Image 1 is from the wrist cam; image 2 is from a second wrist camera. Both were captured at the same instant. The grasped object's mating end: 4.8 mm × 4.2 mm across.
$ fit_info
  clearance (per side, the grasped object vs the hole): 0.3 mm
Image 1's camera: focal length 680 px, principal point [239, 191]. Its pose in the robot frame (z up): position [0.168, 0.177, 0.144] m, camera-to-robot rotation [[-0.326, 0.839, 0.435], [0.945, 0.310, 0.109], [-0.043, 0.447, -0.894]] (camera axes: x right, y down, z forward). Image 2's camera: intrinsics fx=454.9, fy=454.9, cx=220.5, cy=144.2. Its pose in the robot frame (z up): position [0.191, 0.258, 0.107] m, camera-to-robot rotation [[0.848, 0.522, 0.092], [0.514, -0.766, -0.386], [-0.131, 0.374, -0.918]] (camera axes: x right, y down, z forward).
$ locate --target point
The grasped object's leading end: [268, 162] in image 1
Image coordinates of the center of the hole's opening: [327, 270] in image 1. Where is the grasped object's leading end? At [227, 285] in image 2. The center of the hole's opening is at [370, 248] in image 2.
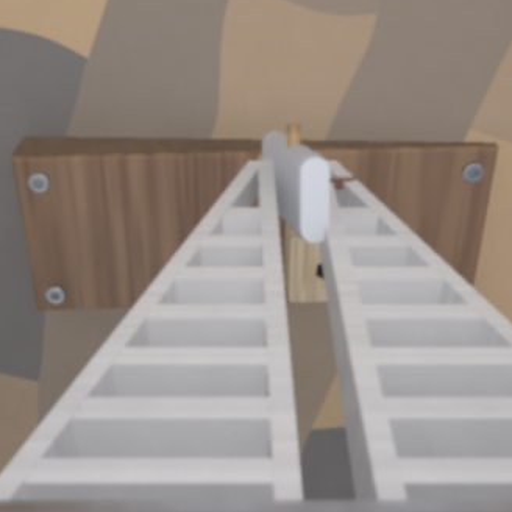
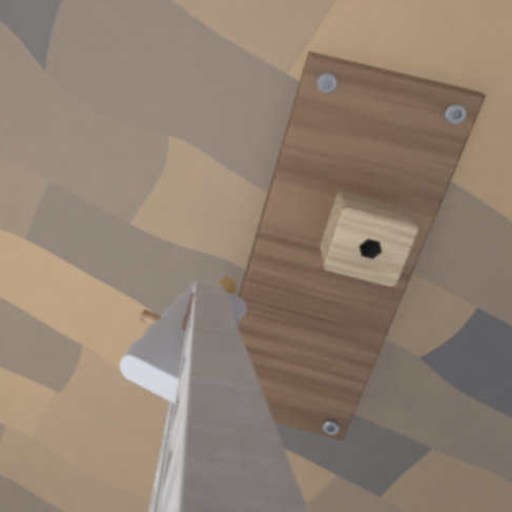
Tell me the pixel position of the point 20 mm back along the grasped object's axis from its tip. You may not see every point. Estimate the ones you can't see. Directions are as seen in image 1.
[291, 180]
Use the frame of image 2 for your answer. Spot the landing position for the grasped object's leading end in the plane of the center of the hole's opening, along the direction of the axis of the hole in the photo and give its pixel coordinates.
[230, 268]
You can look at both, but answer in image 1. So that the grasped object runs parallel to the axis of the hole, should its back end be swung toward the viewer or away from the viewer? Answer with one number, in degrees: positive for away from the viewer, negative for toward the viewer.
13
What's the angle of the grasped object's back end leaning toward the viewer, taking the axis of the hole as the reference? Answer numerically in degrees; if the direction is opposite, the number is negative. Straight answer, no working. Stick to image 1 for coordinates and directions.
13
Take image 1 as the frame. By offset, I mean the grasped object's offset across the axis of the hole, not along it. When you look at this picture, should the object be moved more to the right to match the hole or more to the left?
right
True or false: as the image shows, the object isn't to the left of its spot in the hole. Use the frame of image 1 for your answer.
False
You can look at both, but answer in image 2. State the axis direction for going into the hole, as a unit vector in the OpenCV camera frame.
[0.11, -0.29, 0.95]
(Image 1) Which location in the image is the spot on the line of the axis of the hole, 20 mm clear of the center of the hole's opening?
[343, 326]
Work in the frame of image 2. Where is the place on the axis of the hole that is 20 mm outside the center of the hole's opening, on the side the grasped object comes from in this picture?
[391, 303]
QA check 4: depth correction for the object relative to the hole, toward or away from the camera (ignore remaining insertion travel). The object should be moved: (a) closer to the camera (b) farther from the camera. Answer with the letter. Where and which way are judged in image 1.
b
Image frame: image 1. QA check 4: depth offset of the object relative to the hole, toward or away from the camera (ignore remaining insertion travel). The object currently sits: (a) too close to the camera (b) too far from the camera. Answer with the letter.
a
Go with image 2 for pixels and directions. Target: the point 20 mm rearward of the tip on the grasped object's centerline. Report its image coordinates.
[193, 329]
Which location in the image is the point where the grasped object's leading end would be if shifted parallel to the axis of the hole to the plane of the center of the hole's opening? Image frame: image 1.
[265, 148]
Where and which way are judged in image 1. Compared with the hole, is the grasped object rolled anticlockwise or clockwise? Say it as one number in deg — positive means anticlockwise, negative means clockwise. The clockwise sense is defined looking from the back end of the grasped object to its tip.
0
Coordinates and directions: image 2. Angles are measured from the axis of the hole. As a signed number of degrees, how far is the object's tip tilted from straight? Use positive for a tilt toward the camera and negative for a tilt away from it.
-11°
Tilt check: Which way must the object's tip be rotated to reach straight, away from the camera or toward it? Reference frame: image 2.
The tip must be rotated 11° toward the camera.
